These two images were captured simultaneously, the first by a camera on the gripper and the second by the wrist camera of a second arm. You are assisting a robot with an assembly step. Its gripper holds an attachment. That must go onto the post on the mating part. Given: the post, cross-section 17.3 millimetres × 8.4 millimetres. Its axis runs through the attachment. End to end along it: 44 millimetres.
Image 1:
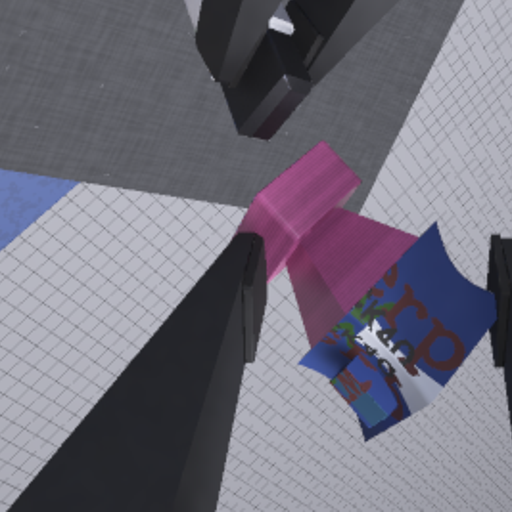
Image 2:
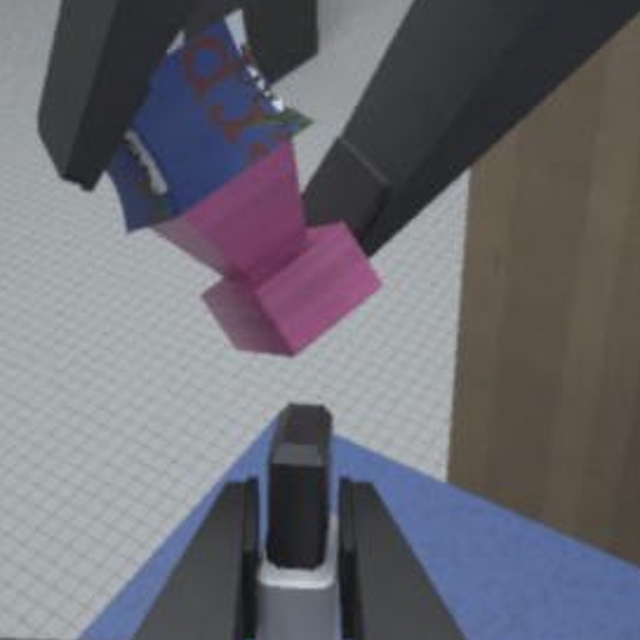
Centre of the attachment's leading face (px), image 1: (274,193)
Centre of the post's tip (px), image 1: (278,116)
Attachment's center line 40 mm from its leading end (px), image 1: (420,354)
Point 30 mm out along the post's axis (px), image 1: (328,235)
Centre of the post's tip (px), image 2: (301,423)
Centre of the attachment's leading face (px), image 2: (306,319)
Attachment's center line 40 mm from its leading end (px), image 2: (160,99)
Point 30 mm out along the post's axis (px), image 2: (304,225)
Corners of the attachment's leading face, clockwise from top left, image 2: (234,351), (317,286), (386,283), (293,359)
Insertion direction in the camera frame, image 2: [-0.01, 0.98, 0.18]
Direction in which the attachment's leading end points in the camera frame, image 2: [0.55, 0.83, 0.08]
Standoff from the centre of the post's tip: 13 mm
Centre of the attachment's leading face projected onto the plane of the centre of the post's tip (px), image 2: (305,398)
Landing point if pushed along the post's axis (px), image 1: (256,145)
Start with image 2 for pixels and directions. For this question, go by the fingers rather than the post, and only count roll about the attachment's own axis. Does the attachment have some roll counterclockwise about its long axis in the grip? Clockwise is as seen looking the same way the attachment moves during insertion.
No
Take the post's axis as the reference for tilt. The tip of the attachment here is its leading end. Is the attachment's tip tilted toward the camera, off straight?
Yes.
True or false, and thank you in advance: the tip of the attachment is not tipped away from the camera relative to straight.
True
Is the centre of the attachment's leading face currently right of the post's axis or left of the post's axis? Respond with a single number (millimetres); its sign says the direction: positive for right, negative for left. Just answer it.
0
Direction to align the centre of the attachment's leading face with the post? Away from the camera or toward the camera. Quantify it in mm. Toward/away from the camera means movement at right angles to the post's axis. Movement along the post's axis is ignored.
Toward, 8 mm
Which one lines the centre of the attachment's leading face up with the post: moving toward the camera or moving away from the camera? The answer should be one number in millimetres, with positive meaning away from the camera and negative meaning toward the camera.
-8
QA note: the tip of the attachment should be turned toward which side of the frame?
Left
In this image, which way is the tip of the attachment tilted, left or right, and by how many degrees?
Right, 34 degrees
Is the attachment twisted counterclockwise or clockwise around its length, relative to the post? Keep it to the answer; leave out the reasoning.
Counterclockwise
